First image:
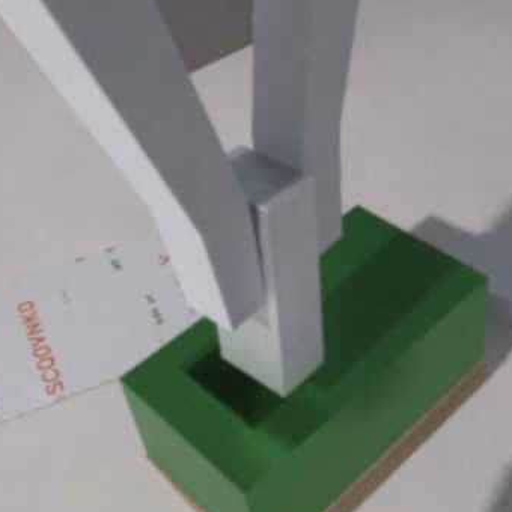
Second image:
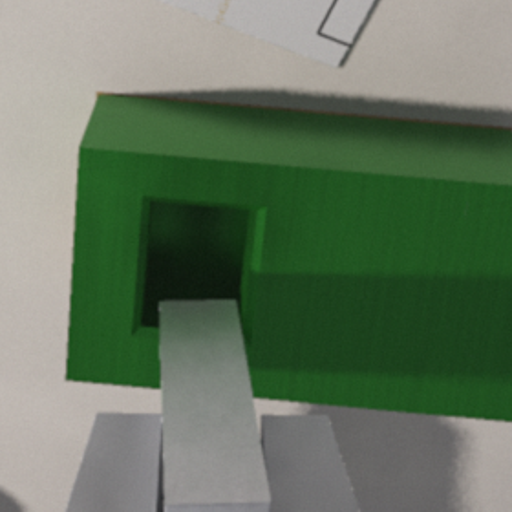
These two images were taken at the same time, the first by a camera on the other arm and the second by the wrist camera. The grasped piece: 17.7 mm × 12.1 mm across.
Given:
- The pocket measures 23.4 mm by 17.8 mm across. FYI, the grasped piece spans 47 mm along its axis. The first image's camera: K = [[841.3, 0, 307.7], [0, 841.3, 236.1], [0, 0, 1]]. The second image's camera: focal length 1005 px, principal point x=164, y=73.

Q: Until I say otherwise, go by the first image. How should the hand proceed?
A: Swing the grasped piece's rear end 3° to the left, pivoting on its tip. Turn it 5° clockwise, as seen from its rear end. Move the grasped piece 5.5 mm to the left and 6.8 mm away from the viewer. Then push it straight in.
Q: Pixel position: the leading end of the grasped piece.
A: x=272, y=360
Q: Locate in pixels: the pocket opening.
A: x=248, y=369
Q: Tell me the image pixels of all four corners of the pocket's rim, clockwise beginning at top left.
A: x=185, y=366, x=243, y=321, x=313, y=373, x=253, y=423
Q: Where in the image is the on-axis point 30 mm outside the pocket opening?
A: x=227, y=273
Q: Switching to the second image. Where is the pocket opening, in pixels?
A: x=197, y=273
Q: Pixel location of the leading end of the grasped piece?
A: x=197, y=349
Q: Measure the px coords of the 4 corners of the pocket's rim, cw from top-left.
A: x=149, y=204, x=257, y=213, x=243, y=340, x=139, y=330
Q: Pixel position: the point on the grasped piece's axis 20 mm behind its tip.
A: x=204, y=424
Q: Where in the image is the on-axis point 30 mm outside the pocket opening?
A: x=195, y=371
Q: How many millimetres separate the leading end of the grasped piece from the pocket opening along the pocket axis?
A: 9.4 mm
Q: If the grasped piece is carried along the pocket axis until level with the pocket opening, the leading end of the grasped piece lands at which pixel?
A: x=198, y=320
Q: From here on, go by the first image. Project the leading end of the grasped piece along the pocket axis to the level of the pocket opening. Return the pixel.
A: x=277, y=387
